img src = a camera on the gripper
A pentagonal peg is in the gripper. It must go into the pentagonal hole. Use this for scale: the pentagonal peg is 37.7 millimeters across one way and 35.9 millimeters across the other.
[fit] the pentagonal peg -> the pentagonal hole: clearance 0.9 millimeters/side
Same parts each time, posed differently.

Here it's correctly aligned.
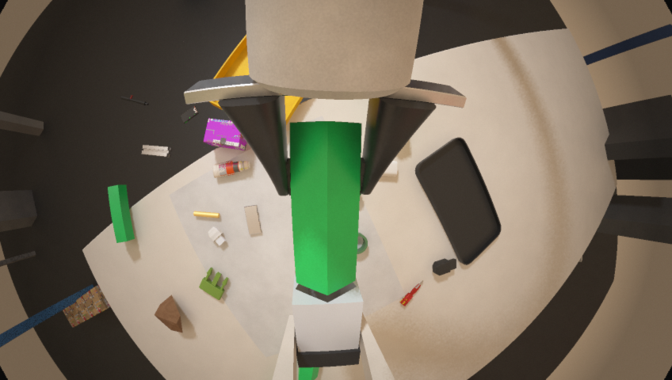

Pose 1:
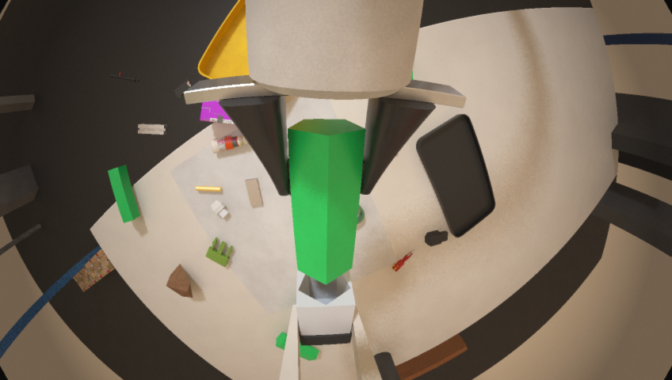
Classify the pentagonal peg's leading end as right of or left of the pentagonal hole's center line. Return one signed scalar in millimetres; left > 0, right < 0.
-0.2
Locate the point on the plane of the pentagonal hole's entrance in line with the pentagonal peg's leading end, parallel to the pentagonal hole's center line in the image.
(324, 282)
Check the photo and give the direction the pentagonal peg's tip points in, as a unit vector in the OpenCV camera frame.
[-0.03, 0.88, 0.48]
